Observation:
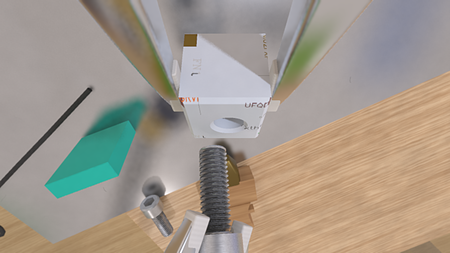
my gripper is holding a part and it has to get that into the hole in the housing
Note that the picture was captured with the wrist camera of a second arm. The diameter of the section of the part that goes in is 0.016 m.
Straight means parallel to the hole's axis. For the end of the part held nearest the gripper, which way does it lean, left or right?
right
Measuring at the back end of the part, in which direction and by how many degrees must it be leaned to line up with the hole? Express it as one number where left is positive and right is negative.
+4°
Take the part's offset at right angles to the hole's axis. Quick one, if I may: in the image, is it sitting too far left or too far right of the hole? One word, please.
left
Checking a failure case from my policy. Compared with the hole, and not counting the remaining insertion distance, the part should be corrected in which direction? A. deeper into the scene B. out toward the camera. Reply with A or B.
B
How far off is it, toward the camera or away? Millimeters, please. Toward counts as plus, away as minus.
-9.0 mm
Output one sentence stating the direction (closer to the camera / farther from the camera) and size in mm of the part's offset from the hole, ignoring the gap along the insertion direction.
The part is 9.0 mm farther from the camera.
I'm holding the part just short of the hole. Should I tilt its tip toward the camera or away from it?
Toward the camera.
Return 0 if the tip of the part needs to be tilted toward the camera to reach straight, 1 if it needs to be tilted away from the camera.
0
